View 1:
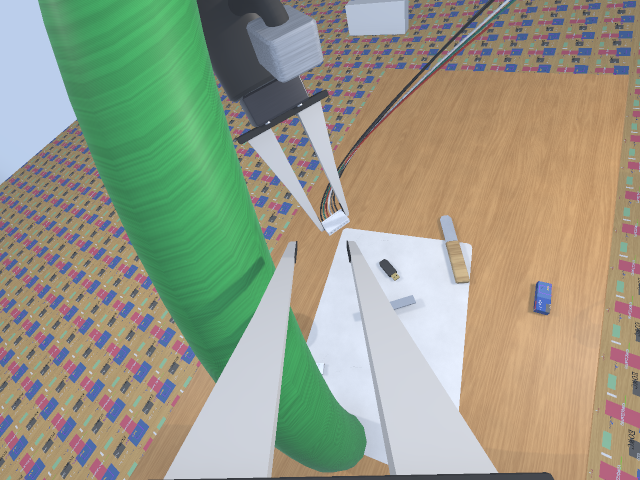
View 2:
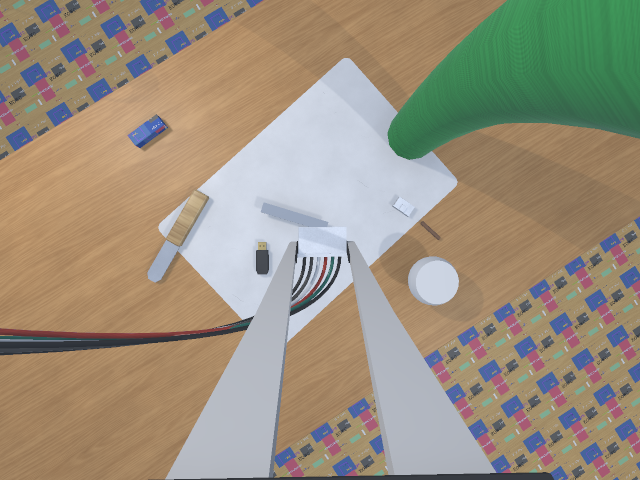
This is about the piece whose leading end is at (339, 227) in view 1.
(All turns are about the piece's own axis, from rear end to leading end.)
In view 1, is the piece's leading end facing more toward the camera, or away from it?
Toward
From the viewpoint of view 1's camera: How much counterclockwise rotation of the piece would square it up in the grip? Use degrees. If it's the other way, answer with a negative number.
-6
